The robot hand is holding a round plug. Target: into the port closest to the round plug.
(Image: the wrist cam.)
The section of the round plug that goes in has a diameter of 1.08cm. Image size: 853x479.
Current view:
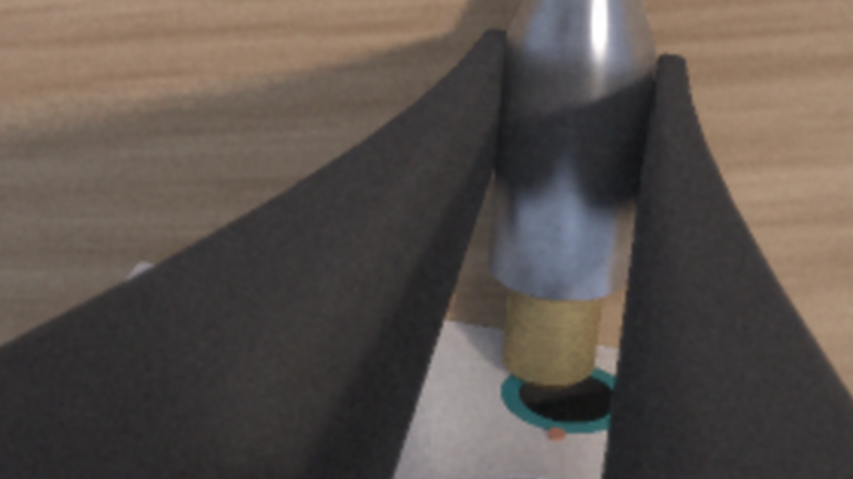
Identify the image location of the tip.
(547, 372)

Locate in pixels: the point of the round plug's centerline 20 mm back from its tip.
(563, 218)

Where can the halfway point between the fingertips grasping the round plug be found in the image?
(577, 103)

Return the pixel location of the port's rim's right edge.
(617, 401)

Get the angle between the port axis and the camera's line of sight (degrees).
58

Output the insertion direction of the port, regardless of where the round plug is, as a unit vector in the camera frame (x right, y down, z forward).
[-0.08, 0.96, 0.26]

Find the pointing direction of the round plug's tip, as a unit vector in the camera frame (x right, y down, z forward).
[-0.07, 0.96, 0.26]

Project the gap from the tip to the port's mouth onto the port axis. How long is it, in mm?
0.2 mm

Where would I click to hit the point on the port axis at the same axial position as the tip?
(568, 395)

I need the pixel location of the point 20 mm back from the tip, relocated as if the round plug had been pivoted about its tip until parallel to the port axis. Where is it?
(564, 219)

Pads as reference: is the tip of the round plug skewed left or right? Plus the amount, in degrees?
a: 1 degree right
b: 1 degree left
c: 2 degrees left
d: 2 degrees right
d

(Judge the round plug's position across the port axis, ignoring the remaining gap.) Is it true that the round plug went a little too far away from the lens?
Yes

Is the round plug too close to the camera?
No.

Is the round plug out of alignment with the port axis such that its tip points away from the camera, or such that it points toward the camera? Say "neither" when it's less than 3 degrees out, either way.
neither

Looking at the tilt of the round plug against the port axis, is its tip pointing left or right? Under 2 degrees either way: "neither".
neither
